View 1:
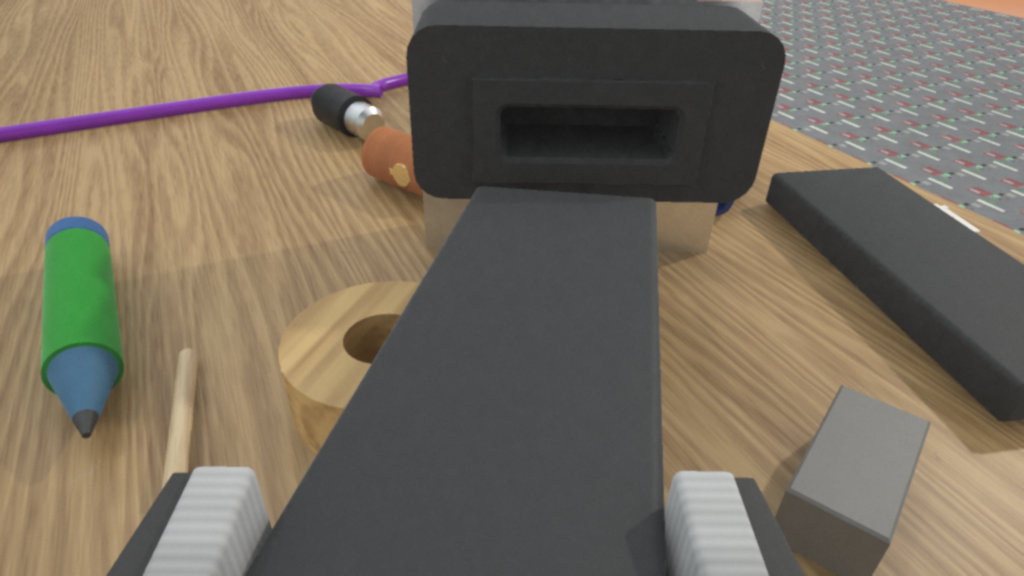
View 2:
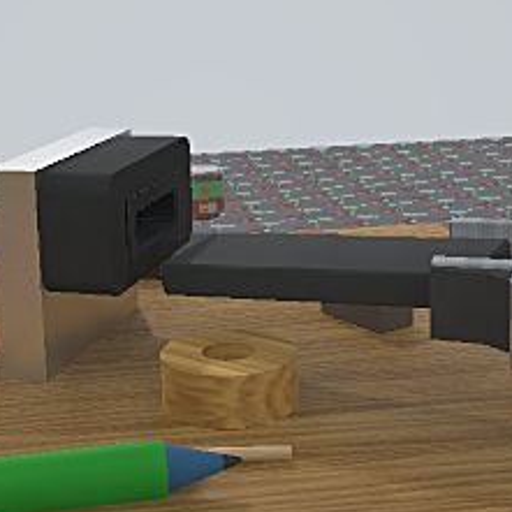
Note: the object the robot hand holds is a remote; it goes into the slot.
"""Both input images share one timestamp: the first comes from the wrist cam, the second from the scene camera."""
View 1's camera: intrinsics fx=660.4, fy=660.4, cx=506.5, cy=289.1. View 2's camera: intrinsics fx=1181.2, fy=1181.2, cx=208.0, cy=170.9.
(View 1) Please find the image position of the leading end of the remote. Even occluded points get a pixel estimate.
(563,213)
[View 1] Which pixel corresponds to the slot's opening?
(589,135)
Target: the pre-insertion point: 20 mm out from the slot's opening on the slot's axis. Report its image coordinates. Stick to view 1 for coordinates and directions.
(598,167)
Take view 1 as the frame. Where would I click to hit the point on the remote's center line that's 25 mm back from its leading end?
(551,257)
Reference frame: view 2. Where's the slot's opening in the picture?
(158,218)
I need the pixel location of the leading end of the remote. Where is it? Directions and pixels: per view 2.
(189,262)
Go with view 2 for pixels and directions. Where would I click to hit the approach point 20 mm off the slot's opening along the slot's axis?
(206,221)
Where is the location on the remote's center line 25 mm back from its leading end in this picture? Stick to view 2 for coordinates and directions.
(246,264)
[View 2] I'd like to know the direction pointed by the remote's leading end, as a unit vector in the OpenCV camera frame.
[-0.88, 0.01, 0.48]
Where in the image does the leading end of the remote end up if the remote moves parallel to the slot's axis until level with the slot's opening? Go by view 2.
(153,260)
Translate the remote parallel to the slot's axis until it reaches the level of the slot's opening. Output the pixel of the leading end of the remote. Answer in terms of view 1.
(559,187)
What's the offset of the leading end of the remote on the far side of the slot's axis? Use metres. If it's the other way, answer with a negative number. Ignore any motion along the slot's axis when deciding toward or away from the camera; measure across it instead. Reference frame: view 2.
-0.0024
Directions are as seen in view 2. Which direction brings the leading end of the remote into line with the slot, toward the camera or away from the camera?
Away
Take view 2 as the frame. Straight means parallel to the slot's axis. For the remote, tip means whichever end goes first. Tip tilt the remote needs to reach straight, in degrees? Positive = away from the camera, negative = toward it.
-12°
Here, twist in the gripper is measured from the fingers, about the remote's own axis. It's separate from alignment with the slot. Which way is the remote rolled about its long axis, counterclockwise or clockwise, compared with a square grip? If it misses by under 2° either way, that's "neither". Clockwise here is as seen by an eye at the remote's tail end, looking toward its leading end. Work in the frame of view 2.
neither
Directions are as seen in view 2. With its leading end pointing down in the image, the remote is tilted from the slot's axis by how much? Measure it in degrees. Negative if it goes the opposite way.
1
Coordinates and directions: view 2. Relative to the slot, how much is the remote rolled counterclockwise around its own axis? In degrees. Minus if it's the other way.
1
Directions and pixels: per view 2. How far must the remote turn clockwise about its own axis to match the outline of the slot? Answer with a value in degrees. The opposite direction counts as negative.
1
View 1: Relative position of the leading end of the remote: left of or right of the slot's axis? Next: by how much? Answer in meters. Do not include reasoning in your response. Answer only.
0.0105 m left
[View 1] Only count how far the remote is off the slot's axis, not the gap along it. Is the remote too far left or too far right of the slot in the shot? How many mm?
Left, 10.5 mm
